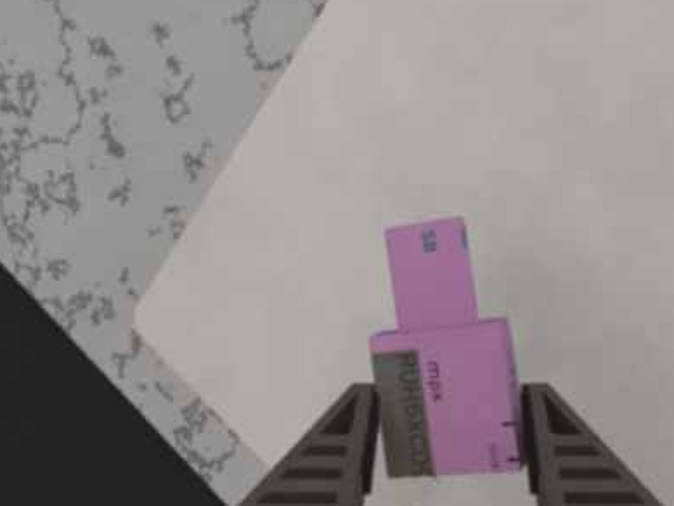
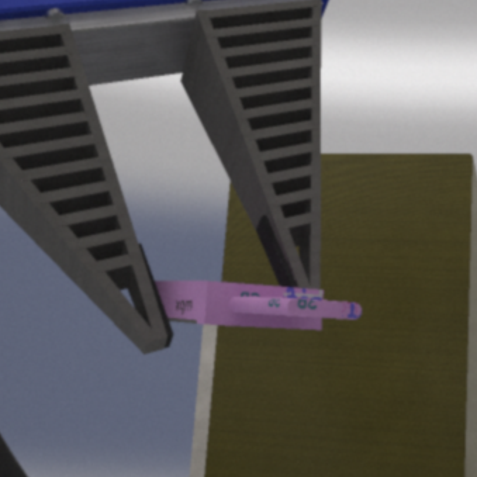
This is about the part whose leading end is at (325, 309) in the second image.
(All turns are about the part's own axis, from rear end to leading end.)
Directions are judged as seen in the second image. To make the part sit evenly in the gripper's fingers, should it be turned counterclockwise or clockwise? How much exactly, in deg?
counterclockwise, 18°
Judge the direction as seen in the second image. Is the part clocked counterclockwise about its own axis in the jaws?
no
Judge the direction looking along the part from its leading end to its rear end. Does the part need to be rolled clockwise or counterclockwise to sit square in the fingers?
counterclockwise
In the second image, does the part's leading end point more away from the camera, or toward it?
toward
